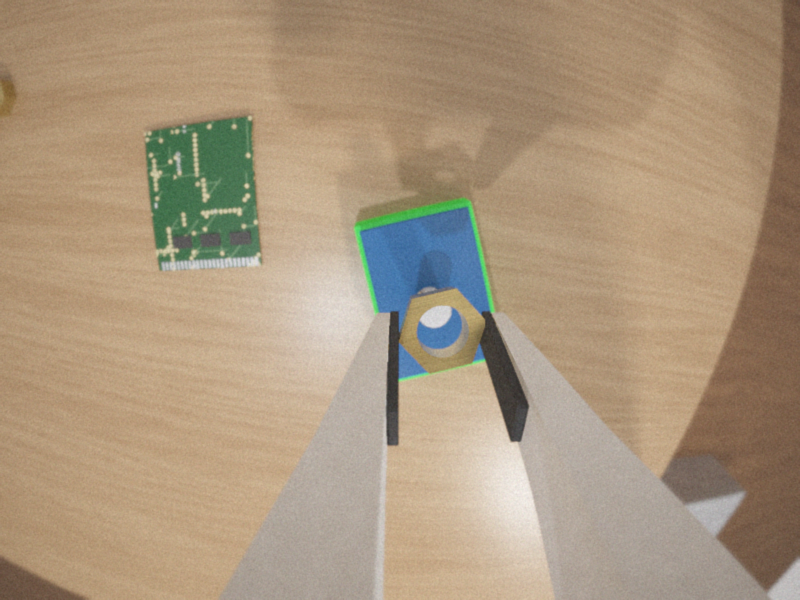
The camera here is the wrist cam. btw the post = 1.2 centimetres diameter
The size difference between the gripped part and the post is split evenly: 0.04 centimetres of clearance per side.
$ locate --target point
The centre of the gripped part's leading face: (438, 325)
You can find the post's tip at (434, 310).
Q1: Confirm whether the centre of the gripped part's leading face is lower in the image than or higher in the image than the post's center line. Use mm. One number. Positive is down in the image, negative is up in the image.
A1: -0.2
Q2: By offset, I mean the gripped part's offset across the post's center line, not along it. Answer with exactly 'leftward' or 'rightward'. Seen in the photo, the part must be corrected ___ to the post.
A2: rightward
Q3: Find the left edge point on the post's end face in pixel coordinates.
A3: (416, 310)
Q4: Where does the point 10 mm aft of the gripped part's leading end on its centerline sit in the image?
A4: (442, 331)
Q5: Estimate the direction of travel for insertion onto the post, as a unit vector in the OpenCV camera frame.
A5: [0.00, -0.13, 0.99]
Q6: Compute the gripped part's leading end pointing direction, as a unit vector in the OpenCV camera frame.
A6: [-0.02, -0.09, 1.00]
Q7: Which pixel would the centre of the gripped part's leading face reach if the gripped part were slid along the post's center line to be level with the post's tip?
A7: (431, 310)
